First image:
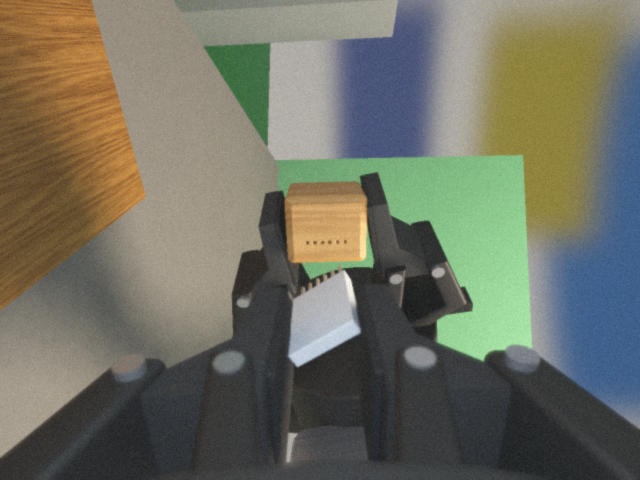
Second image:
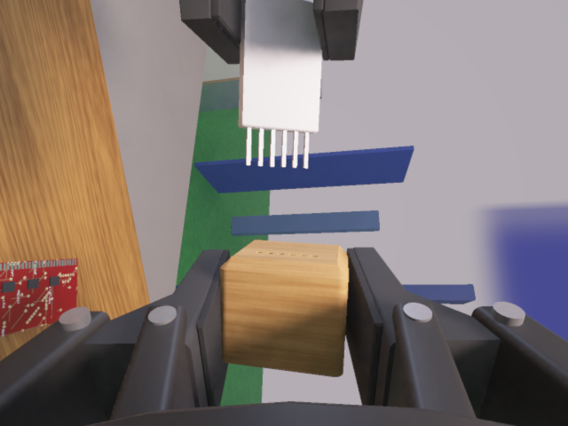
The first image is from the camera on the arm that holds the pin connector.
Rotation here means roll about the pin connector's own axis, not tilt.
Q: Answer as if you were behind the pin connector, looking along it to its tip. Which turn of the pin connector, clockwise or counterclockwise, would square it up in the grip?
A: clockwise
